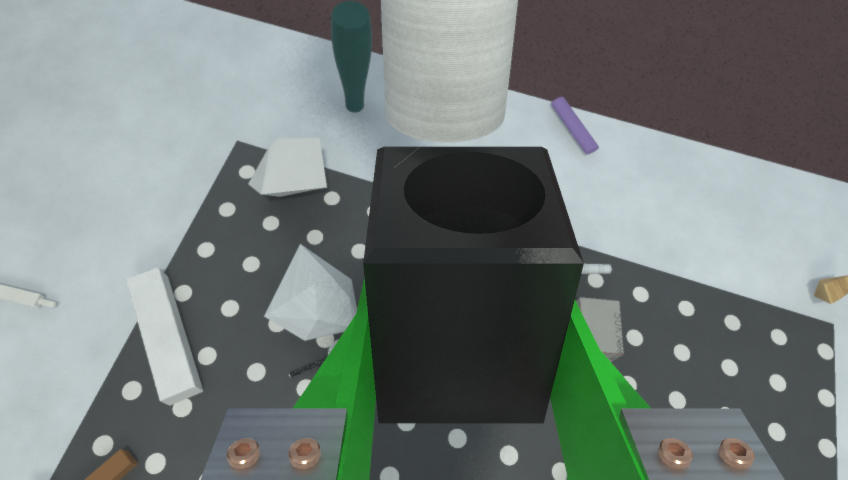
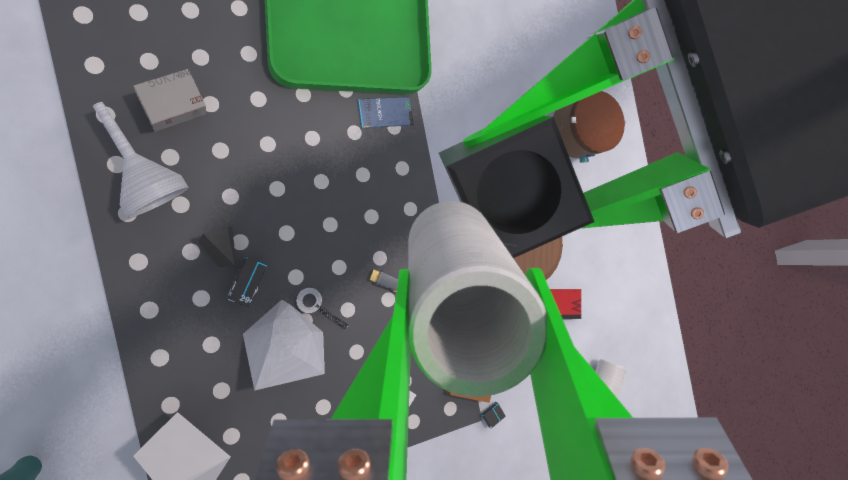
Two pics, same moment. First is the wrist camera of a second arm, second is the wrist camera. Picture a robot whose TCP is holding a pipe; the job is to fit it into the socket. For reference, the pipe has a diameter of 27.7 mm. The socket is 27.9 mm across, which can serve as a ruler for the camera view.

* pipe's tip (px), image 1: [445, 111]
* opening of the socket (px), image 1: [474, 188]
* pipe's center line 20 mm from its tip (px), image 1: [448, 24]
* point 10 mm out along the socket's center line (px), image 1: [477, 144]
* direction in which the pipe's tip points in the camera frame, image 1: [-0.01, 0.76, 0.65]
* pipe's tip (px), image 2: [450, 242]
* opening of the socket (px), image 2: [519, 192]
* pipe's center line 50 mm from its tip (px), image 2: [465, 290]
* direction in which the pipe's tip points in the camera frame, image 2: [-0.03, -0.23, 0.97]
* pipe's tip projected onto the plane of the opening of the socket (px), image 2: [449, 240]
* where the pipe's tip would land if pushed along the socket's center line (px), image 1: [444, 122]

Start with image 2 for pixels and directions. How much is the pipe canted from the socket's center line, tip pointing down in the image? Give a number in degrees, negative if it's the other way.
0

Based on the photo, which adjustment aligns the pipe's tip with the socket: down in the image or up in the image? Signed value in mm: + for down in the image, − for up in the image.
-16.0

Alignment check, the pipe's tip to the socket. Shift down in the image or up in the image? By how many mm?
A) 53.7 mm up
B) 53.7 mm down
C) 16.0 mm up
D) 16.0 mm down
C

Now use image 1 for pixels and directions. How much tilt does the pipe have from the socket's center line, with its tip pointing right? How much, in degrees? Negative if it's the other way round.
0
